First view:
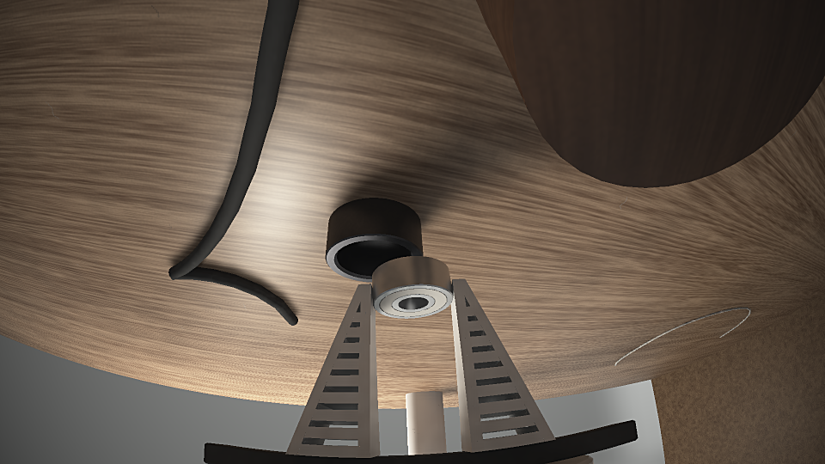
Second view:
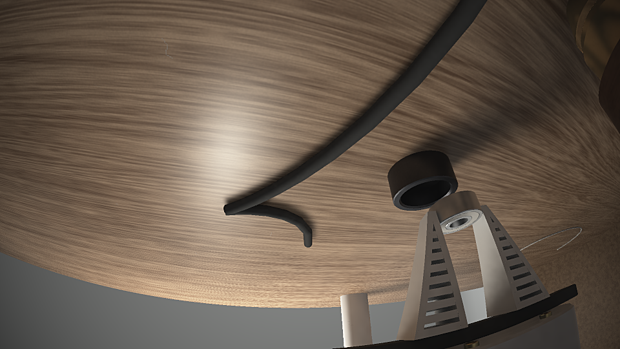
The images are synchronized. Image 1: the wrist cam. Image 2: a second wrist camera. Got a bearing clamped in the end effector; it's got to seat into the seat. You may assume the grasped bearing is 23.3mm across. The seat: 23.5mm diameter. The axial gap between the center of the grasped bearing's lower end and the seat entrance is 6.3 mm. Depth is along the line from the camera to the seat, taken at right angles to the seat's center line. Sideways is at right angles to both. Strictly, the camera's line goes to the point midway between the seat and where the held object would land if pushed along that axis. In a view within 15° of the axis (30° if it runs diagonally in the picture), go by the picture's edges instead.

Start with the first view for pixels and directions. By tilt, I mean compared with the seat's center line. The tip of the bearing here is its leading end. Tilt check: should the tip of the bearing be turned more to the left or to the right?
right
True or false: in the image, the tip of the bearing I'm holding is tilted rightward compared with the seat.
False
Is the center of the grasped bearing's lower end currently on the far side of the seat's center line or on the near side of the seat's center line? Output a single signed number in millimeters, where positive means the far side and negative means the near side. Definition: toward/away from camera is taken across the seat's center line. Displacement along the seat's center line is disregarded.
-1.6
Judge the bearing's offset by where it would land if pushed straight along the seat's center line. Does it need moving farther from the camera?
Yes.
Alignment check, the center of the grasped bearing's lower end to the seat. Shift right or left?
Left
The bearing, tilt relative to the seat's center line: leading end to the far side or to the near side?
Far side
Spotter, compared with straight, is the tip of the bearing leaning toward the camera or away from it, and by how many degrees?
Away from the camera, 2.1°
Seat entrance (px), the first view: [374, 261]
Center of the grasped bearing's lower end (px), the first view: [410, 276]
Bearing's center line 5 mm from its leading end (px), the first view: [412, 291]
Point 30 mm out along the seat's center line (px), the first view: [374, 356]
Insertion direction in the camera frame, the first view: [-0.05, -0.83, 0.55]
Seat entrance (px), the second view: [426, 195]
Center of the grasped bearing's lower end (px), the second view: [452, 204]
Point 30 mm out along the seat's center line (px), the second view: [442, 260]
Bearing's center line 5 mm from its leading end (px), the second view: [456, 214]
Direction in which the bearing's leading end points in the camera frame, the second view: [-0.09, -0.81, 0.58]
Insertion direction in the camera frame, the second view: [-0.05, -0.83, 0.55]
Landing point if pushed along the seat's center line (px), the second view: [448, 192]
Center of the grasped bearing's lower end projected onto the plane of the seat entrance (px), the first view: [409, 258]
